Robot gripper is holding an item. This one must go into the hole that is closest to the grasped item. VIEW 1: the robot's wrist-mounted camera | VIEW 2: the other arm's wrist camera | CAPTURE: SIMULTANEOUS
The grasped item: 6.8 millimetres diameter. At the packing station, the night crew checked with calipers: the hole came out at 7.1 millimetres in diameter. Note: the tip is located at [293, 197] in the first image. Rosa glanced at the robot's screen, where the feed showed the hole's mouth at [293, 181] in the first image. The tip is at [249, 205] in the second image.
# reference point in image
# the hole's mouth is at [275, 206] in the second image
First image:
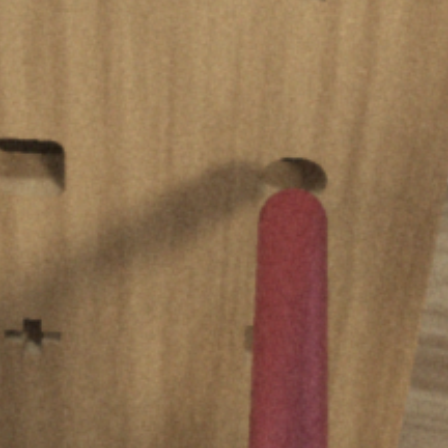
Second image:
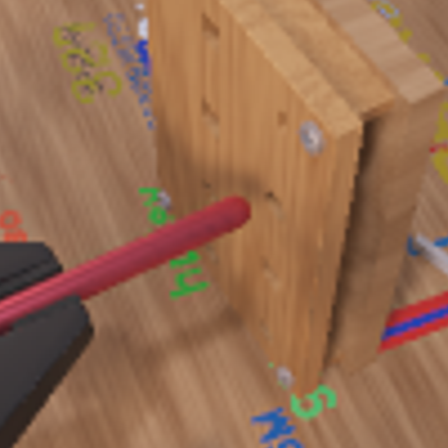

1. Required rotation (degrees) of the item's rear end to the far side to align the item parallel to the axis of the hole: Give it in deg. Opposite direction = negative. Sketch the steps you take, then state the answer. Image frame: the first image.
If it were straight, the item would be seen about 48° from end-on
It's seen about 48° from end-on
Its rear end leans 48 - 48 = 0°
Answer: 0
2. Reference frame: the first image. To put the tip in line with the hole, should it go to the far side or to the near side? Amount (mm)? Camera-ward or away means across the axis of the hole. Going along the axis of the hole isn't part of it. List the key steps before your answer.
The first image: tip at [293, 197], hole at [293, 181]
The second image: tip at [249, 205], hole at [275, 206]
Let g be the gap along the axis, d the offset away from the first image's camera, and s the offset to the right in the first image
s ≈ 0.0 mm
In the first image it looks 1.6 mm out along the axis: 0.73 g + 0.68 d = 1.6
In the second image it looks 4.8 mm out along the axis: 0.94 g + 0.28 d - 0.19 s = 4.8
Solving: g = 6.5 mm, d = -4.6 mm
Answer: Far side, 4.6 mm
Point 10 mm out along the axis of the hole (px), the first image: [292, 256]
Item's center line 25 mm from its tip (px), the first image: [289, 416]
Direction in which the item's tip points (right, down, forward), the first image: [0.00, -0.61, 0.79]
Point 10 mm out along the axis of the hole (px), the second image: [234, 225]
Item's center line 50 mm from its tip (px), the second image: [27, 307]
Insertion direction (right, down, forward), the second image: [0.85, -0.38, 0.37]
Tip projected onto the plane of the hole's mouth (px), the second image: [275, 192]
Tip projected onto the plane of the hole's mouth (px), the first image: [293, 150]
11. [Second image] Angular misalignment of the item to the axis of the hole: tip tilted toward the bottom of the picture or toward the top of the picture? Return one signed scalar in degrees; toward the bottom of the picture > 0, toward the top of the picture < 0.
0
